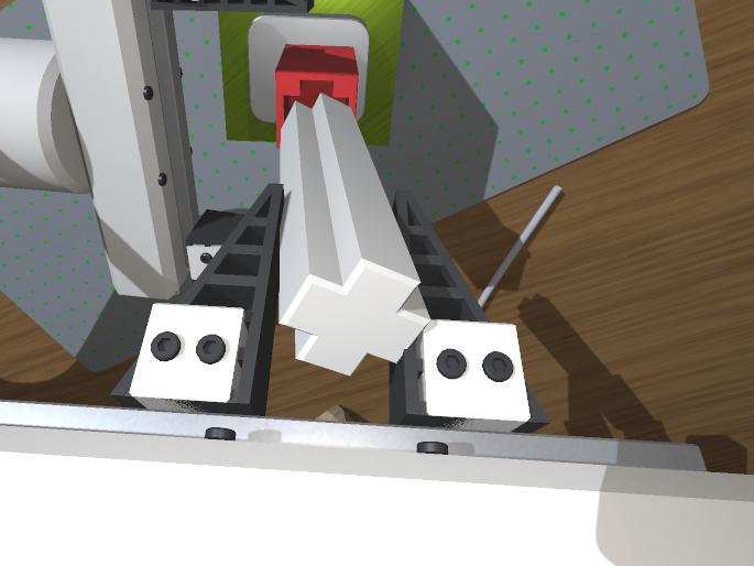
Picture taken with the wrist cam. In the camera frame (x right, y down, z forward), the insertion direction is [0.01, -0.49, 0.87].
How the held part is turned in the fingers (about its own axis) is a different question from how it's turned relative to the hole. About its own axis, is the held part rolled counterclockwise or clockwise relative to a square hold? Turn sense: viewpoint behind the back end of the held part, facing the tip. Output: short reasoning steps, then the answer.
Across its tip, its midline runs from (290, 116) to (347, 143)
Square in the fingers, that would run from (286, 129) to (351, 130)
So it's rolled about 26° clockwise
Final answer: clockwise
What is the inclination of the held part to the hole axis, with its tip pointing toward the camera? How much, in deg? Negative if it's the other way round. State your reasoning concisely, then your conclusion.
Tip at (319, 129)
50 mm back along its center line: (331, 194)
If it were straight, that would be at (315, 197)
The difference has a component of 2.9 px toward the camera
At about 3.38 px/mm, that's 2.9 / 3.38 = 0.9 mm
Its back end leans asin(0.9 / 50) = 1° that way, so its tip points away from the camera
Final answer: -1
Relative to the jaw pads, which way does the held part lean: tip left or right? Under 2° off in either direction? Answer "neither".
left
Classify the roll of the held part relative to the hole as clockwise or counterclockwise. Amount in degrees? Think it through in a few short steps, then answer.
Across its tip, its midline runs from (290, 116) to (347, 143)
Matched to the hole, that would run from (286, 129) to (351, 130)
So it's rolled about 26° clockwise
Final answer: 26° clockwise
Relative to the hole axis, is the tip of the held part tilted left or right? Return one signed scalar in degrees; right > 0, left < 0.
-5
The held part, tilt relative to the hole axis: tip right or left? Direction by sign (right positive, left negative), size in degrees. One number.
-5
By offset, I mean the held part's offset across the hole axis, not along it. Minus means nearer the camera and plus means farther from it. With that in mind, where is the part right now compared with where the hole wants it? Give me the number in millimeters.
-2.8 mm
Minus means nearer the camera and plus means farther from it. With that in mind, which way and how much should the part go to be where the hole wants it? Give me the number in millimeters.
+2.8 mm
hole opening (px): (315, 112)
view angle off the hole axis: 18°
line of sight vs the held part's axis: 20°
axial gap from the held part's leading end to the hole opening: 26.9 mm
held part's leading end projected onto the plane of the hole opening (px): (320, 106)
